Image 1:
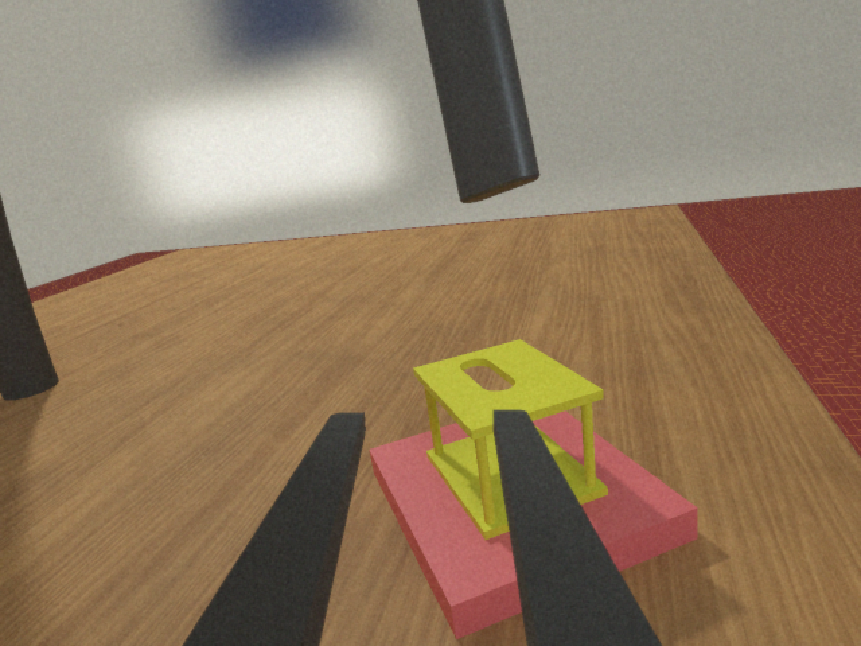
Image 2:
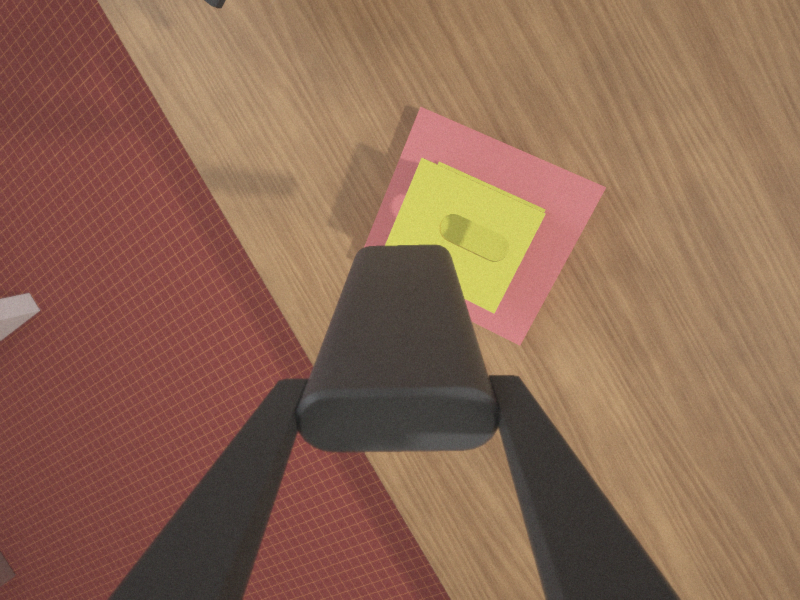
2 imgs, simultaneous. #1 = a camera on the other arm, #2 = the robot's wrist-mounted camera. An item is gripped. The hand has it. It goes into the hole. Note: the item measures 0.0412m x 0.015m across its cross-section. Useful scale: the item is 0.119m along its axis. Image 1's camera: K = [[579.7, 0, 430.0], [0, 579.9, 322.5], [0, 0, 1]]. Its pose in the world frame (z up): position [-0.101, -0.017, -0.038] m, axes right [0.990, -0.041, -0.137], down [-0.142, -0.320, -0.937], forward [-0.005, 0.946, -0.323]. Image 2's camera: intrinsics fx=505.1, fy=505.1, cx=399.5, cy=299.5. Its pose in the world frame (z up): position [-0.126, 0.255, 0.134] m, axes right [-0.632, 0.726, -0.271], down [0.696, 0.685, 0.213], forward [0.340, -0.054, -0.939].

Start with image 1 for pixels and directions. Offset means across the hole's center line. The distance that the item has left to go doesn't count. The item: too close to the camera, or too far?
Too close
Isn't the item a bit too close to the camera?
Yes
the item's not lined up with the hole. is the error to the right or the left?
to the right
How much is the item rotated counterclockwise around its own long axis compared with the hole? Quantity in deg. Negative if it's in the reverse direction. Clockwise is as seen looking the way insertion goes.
+24
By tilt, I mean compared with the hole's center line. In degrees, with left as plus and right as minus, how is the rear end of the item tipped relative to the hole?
+6°
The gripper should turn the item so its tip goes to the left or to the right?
So the tip goes to the left.
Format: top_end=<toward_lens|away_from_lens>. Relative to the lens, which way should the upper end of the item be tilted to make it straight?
top_end=toward_lens
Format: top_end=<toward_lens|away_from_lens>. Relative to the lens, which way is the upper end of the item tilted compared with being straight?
top_end=away_from_lens
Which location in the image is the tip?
(498, 191)
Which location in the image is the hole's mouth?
(486, 373)
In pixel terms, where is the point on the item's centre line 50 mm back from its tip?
(474, 74)
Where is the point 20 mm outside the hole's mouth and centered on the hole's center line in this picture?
(482, 336)
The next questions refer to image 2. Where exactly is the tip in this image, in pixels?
(402, 261)
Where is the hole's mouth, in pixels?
(473, 237)
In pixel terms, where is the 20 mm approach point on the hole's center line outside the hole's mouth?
(468, 241)
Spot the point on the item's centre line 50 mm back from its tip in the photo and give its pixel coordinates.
(401, 303)
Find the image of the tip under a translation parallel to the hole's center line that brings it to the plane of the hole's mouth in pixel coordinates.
(443, 240)
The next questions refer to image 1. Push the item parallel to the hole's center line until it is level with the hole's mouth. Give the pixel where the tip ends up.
(517, 380)
